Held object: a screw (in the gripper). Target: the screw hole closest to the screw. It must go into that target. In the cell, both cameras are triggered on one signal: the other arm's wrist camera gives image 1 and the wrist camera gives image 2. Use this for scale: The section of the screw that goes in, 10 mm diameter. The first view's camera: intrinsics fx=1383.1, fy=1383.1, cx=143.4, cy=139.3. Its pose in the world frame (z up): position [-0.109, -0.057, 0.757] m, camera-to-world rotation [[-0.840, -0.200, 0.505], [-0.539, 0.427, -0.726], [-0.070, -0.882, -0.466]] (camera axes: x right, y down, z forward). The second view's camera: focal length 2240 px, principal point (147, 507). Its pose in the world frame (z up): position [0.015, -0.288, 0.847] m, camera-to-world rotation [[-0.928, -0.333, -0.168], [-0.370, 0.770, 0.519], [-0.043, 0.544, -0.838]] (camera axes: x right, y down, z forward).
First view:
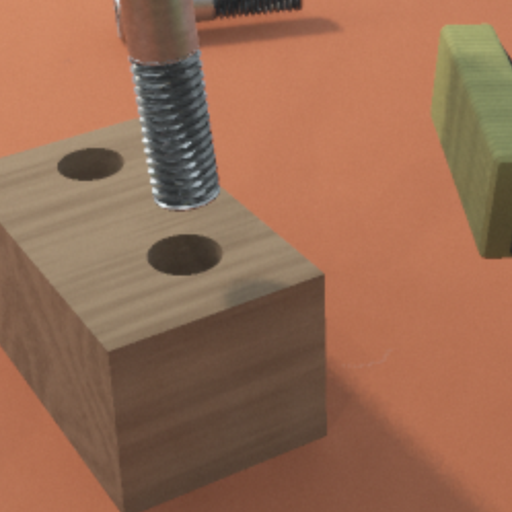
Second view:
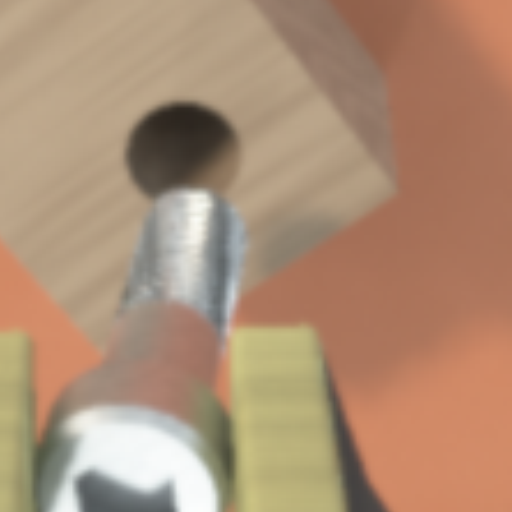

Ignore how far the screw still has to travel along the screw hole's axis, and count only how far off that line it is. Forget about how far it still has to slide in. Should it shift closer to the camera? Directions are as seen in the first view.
No

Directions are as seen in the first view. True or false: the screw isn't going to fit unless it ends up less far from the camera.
False

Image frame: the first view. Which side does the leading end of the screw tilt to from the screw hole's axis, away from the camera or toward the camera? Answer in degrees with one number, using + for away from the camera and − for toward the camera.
-1.4

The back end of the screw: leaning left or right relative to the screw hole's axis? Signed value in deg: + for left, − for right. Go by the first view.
4.7

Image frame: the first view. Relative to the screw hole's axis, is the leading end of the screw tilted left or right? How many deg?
Right, 4.7°

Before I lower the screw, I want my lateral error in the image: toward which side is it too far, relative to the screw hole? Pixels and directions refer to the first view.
The right.

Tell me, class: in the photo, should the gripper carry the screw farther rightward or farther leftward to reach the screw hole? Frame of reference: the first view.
It should carry it farther leftward.
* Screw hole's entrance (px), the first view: (184, 254)
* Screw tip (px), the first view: (187, 195)
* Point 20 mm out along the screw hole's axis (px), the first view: (176, 135)
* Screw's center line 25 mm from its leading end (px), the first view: (161, 34)
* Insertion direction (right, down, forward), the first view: [0.07, 0.88, 0.47]
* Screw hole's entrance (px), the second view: (183, 156)
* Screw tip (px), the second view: (195, 234)
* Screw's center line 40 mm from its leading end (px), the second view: (138, 454)
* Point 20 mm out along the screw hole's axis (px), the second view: (176, 248)
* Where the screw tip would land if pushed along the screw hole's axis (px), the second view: (198, 180)
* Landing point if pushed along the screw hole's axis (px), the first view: (191, 264)

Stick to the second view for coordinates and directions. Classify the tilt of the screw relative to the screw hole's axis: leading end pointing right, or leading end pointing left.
Right
